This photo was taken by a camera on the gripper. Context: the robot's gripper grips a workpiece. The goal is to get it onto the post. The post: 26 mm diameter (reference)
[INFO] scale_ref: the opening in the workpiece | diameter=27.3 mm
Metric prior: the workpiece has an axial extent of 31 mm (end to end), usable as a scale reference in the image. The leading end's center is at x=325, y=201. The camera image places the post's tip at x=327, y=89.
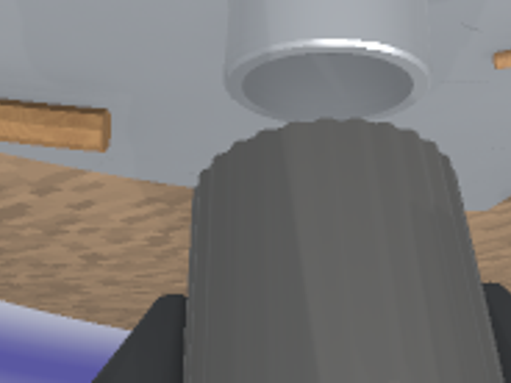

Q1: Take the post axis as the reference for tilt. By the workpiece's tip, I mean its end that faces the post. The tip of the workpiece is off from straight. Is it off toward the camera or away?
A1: away

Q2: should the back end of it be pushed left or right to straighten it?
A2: left

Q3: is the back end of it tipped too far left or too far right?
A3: right
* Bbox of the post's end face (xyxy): [227, 45, 427, 125]
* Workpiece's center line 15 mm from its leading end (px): x=335, y=308
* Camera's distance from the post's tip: 10.9 cm
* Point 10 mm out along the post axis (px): x=327, y=163
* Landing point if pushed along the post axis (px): x=326, y=92
